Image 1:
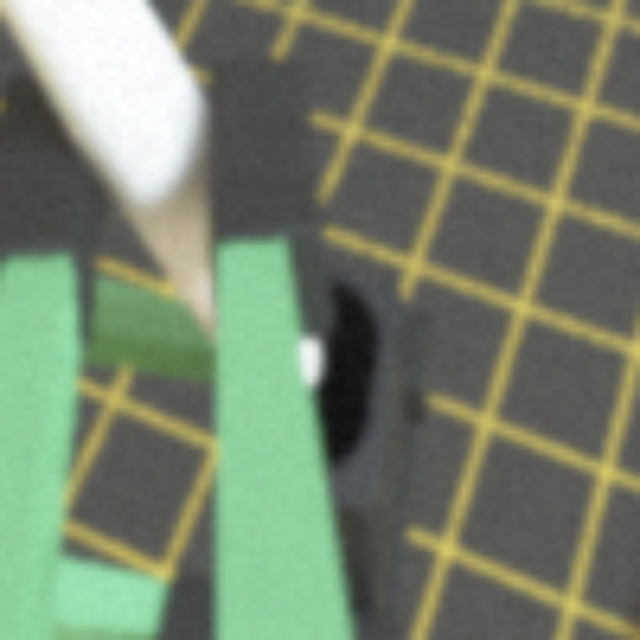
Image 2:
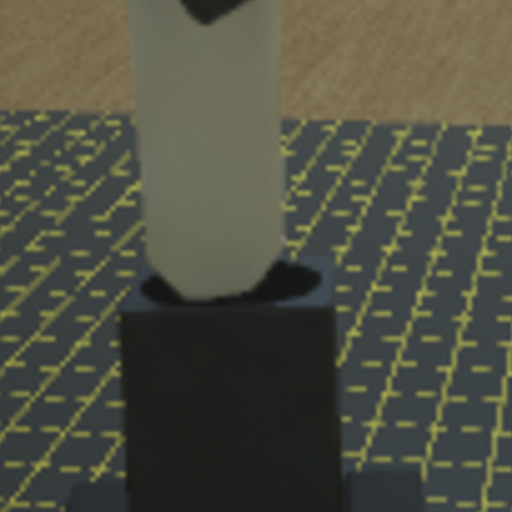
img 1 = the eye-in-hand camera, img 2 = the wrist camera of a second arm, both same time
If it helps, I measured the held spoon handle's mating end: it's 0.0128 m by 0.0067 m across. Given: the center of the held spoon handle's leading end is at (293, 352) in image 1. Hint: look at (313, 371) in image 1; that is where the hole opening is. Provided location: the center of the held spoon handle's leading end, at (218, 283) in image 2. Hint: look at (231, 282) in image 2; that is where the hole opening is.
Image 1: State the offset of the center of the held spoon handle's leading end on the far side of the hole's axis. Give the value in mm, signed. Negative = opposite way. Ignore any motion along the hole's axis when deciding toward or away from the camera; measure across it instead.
1.5
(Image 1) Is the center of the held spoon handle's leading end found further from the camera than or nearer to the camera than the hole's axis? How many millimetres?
Further, 1.5 mm
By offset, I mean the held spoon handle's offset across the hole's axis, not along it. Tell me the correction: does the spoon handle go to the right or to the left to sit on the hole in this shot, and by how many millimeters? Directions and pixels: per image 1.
To the right, 1.7 millimeters
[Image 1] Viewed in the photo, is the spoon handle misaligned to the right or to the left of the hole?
Left
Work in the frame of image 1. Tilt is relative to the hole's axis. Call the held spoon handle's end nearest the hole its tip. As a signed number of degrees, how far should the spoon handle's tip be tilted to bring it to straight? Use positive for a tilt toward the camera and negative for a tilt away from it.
-3°
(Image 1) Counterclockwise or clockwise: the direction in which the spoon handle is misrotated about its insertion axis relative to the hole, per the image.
counterclockwise
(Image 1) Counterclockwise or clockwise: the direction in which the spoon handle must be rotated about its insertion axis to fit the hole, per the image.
clockwise
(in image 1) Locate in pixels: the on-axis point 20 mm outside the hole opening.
(305, 264)
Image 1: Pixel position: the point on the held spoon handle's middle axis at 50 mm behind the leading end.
(88, 35)
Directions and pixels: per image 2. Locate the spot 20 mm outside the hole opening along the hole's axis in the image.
(222, 76)
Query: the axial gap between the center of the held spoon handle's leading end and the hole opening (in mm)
0.8 mm
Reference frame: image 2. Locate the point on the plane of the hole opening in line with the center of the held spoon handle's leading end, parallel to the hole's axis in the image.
(218, 291)
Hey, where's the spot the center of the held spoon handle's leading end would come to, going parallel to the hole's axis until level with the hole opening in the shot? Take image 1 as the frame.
(293, 356)
